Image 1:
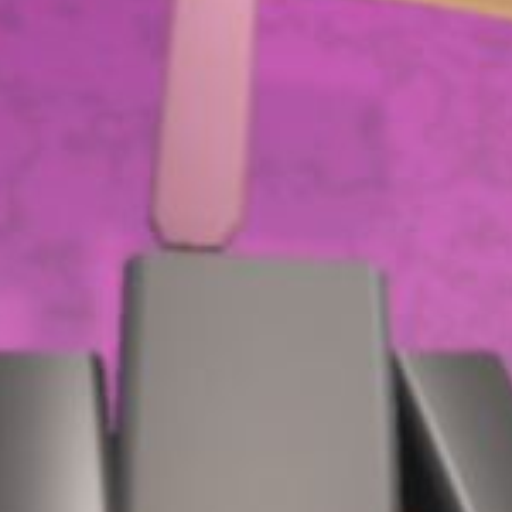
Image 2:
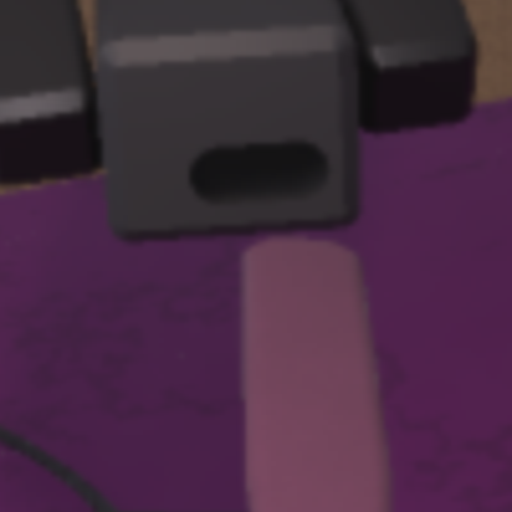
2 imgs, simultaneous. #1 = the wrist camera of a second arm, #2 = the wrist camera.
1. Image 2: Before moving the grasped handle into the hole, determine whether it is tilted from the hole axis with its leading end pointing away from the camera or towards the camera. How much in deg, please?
away, 2°
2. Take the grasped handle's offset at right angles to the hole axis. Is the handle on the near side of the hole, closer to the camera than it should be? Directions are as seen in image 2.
No
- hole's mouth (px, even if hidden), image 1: [220, 321]
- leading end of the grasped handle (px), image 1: [192, 250]
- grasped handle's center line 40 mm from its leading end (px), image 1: [212, 8]
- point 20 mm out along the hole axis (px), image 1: [221, 181]
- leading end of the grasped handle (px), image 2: [301, 248]
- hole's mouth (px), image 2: [259, 173]
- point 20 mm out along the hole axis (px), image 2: [274, 246]
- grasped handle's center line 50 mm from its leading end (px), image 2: [318, 479]
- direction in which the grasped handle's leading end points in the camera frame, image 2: [0.13, -0.46, 0.88]
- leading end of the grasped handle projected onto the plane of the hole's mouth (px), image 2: [290, 203]
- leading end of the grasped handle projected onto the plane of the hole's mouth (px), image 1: [190, 338]
